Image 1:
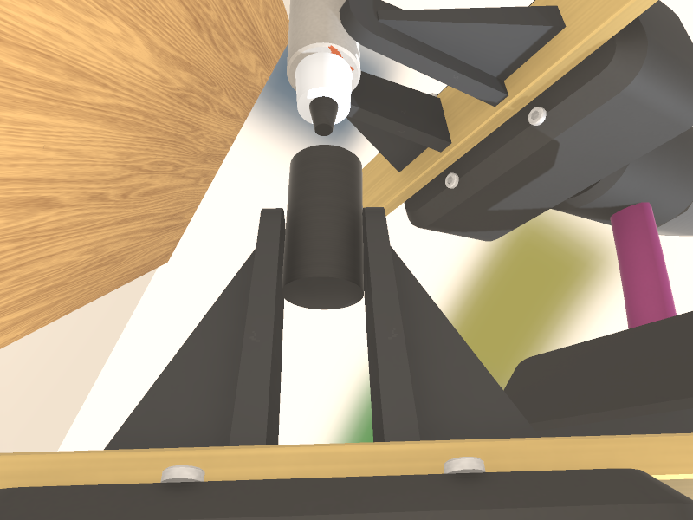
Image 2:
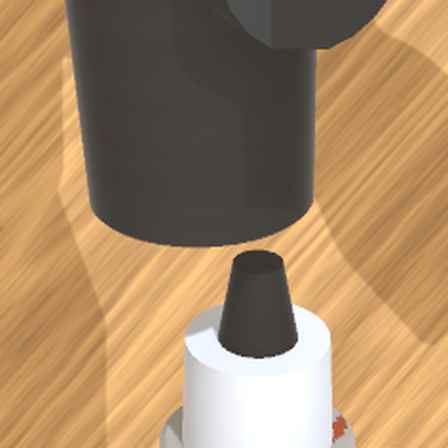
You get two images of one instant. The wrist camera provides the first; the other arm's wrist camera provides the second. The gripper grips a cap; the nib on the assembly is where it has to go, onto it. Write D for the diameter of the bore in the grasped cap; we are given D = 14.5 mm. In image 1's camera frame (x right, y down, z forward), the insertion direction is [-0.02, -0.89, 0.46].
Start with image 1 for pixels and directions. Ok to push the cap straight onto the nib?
No. Shift the cap 0.6 mm left and 5.1 mm toward the camera. Then push it straight on.
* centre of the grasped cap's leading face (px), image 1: [326, 167]
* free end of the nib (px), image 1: [323, 130]
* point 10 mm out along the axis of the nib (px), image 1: [323, 165]
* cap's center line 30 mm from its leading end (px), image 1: [322, 286]
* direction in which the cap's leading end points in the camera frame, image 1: [0.00, -0.89, 0.46]
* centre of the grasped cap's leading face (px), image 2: [202, 198]
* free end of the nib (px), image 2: [258, 261]
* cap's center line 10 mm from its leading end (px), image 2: [195, 57]
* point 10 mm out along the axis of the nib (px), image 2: [258, 138]
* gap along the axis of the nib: 6.7 mm
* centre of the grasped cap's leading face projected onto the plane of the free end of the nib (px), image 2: [205, 279]
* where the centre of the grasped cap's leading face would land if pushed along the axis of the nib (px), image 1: [326, 144]
